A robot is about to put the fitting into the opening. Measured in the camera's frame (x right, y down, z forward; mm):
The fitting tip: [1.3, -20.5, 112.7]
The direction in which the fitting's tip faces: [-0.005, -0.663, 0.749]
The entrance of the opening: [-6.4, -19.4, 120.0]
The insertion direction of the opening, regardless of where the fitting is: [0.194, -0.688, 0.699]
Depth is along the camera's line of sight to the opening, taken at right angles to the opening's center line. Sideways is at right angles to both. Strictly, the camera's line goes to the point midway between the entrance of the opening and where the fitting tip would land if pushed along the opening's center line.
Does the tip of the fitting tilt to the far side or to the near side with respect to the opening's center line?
far side
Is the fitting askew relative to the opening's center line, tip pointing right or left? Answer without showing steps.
left
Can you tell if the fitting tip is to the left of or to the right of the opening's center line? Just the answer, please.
right
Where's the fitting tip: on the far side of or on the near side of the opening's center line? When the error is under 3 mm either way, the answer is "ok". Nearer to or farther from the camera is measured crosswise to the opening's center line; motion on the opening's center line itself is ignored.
near side
